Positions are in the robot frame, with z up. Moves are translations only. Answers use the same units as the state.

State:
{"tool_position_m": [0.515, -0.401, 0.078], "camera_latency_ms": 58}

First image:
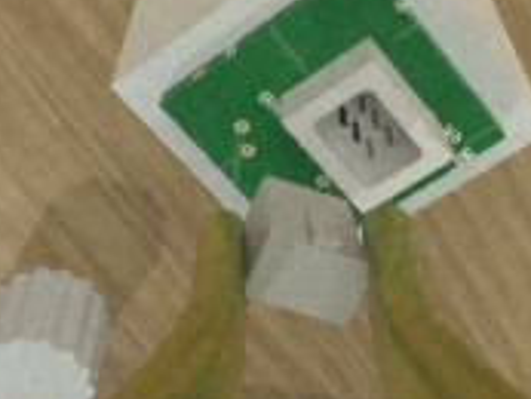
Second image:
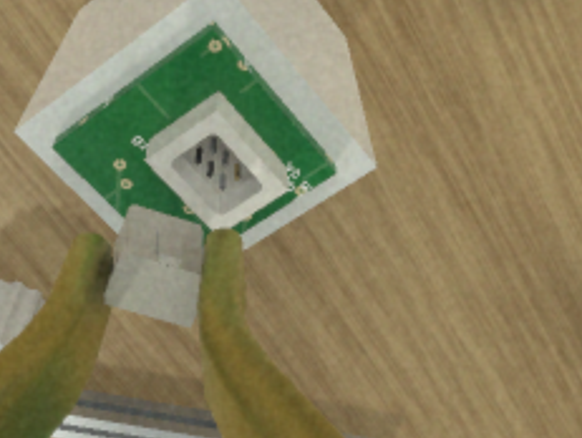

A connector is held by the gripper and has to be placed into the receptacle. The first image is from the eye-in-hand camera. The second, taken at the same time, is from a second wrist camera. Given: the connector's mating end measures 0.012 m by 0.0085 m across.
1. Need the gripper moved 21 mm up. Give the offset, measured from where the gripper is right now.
[0.000, 0.000, 0.021]
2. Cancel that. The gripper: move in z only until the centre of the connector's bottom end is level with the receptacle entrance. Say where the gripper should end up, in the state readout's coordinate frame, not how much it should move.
[0.515, -0.401, 0.075]
